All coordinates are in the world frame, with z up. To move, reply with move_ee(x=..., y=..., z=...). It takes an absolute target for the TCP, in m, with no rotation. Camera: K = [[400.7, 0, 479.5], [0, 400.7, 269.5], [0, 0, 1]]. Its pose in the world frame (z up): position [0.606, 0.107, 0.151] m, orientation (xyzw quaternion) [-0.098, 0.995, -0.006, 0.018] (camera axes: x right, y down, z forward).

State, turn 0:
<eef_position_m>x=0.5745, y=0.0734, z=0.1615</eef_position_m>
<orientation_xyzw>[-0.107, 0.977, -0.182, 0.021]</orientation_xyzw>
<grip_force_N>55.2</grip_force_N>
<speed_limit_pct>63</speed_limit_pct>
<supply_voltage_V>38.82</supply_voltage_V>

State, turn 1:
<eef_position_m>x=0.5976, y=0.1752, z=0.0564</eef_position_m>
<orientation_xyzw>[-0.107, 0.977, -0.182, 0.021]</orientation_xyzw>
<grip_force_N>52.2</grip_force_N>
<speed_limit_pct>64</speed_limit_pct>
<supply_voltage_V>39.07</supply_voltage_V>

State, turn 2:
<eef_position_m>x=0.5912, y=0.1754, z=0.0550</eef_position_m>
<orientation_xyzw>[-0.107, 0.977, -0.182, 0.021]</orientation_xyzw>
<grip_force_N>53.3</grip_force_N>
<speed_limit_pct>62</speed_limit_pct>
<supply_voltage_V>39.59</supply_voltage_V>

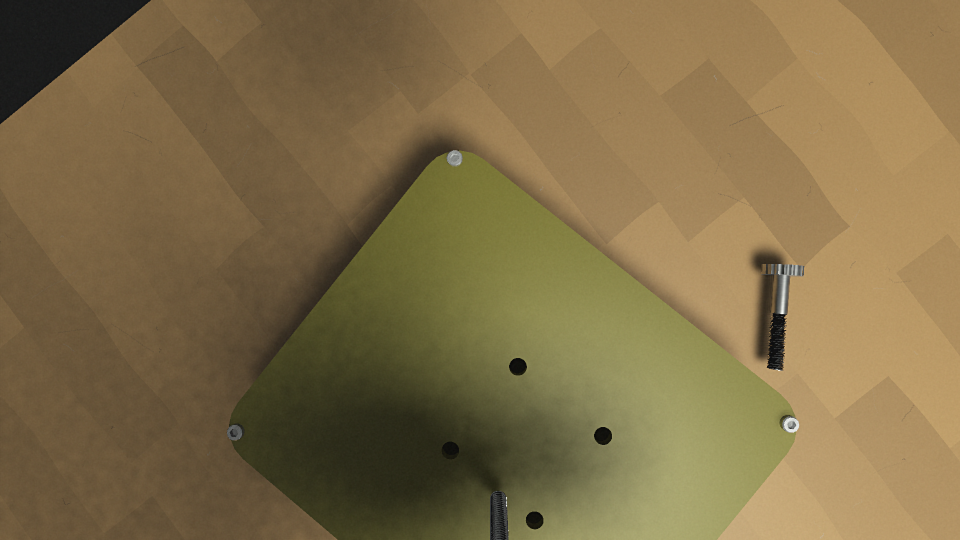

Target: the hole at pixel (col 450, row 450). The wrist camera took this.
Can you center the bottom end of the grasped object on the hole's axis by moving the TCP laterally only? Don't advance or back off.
move_ee(x=0.6081, y=0.1662, z=0.0550)
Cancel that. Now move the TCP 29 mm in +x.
move_ee(x=0.6202, y=0.1754, z=0.0550)
